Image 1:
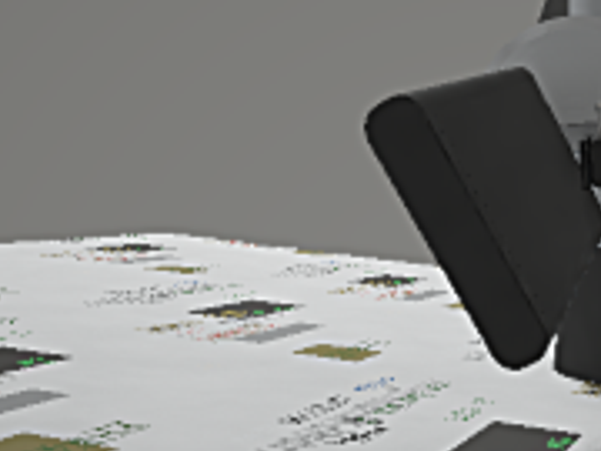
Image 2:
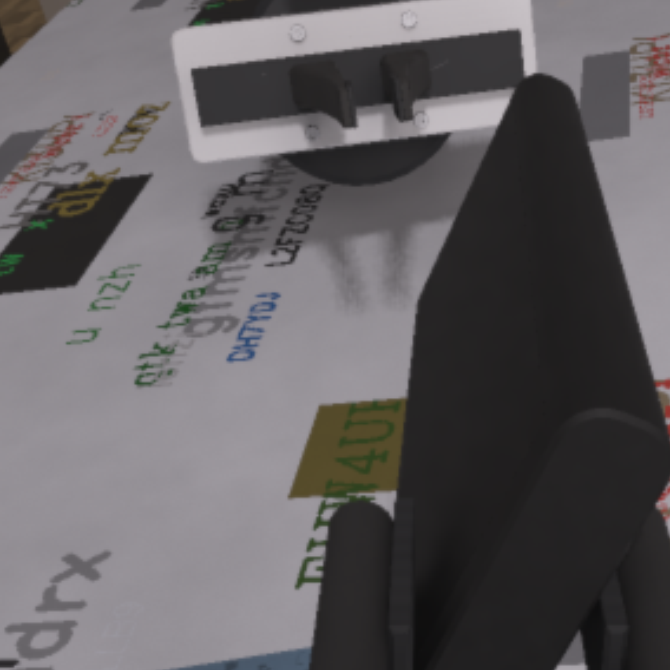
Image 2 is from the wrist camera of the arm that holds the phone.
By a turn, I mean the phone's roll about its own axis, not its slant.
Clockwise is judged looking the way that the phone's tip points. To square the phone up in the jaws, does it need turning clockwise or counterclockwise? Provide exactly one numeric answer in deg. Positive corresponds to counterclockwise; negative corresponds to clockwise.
23
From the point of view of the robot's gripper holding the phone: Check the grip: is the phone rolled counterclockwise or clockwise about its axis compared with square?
Clockwise
